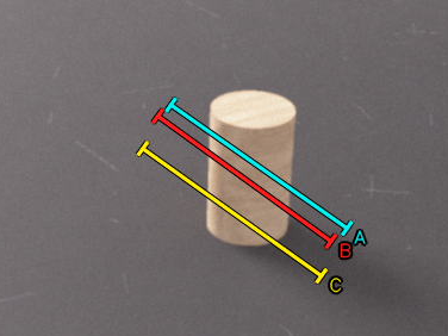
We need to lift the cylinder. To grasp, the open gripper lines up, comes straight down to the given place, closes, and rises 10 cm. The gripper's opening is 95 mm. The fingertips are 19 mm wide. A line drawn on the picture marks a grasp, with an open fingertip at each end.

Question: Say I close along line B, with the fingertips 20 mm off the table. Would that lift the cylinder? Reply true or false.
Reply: true
